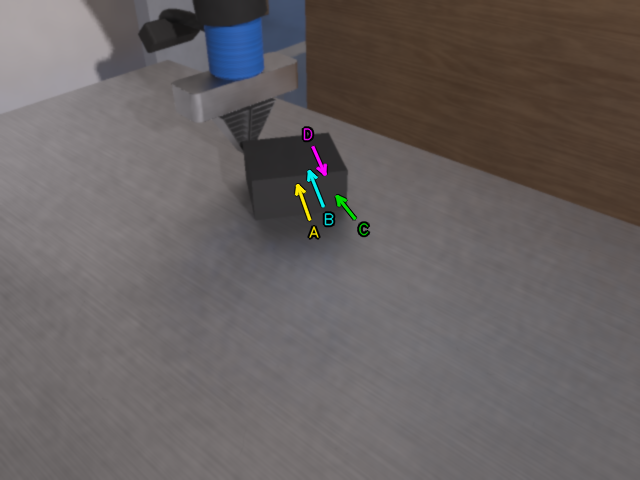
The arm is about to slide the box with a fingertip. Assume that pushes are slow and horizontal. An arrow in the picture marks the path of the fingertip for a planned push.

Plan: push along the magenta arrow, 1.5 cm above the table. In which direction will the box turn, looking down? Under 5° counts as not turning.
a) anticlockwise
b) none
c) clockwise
c
